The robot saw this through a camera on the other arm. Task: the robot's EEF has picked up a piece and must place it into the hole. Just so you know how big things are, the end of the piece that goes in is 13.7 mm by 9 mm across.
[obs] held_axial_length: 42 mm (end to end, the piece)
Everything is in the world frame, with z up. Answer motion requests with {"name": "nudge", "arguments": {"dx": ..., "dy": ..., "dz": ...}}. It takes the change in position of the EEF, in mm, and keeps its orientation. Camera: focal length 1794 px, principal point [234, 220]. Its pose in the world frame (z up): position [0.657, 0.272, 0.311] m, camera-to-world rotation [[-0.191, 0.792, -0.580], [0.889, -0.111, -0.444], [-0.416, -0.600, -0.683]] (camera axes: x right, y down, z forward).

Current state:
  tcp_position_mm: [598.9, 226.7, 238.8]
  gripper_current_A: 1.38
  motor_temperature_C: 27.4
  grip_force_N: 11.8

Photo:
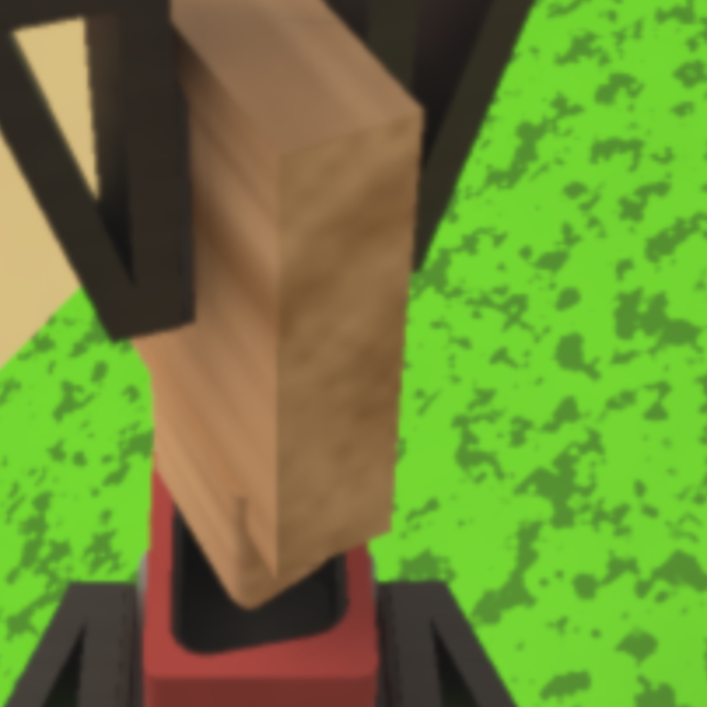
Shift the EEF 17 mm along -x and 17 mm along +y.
{"name": "nudge", "arguments": {"dx": -17.0, "dy": 17.0, "dz": 0.0}}
